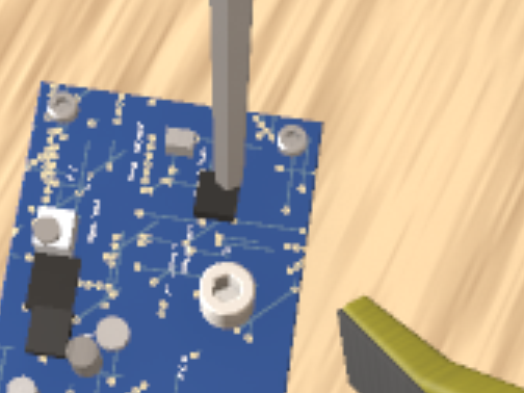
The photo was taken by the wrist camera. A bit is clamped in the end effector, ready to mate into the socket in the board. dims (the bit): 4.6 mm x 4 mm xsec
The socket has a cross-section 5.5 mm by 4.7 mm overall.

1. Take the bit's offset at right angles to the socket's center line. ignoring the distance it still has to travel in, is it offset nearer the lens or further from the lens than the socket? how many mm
further from the lens, 3.2 mm

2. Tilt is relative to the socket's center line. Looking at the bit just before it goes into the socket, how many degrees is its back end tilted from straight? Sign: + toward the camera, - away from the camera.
+10°

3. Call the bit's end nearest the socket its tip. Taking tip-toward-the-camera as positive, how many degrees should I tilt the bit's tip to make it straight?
10 degrees

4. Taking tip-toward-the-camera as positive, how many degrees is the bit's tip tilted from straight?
-10 degrees
